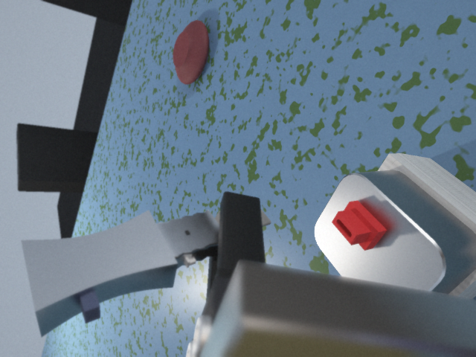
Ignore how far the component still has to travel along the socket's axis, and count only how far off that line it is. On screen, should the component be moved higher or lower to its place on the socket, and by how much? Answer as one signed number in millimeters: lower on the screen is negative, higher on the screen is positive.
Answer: -8.1 mm

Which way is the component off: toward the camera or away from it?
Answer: Away from the camera, 1.7 mm.

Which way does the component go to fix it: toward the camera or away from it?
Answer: Toward the camera, 1.7 mm.

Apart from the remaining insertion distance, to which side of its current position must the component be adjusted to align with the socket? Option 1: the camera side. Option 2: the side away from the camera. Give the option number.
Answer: 1

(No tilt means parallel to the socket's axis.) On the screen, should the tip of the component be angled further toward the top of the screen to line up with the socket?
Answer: No
